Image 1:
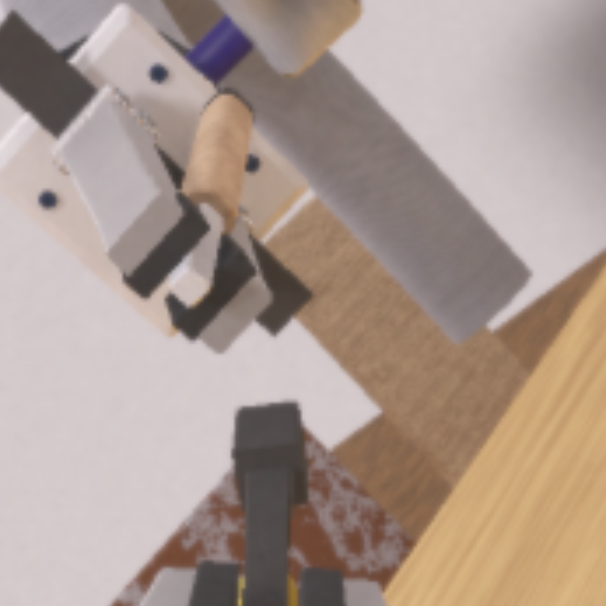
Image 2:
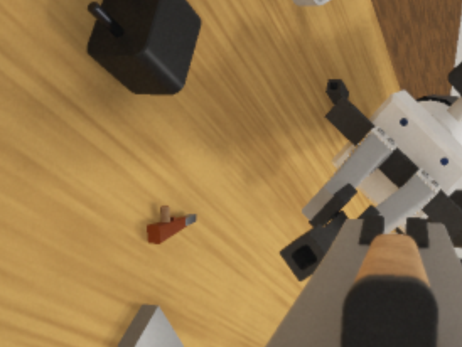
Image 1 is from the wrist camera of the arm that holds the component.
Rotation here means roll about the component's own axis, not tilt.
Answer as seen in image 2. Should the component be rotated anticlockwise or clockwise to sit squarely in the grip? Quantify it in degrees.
12° anticlockwise
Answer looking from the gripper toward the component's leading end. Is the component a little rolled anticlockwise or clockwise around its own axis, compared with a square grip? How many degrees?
12° anticlockwise
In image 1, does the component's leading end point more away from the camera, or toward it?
away
